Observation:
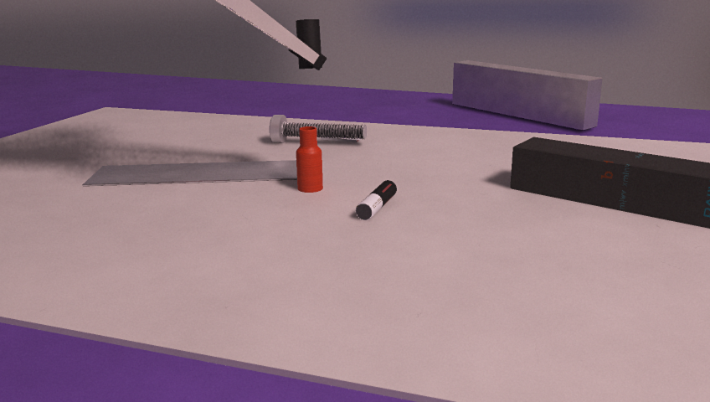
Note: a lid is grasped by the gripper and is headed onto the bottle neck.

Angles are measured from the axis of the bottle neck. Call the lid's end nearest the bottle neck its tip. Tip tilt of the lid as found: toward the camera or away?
As found, the tip is tilted 8.8° toward the camera.

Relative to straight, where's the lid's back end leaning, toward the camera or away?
It's leaning away from the camera.

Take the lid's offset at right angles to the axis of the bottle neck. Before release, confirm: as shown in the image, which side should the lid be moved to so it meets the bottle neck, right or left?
Left

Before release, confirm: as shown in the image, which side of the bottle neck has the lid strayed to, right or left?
Right

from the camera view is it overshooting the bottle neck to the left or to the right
to the right
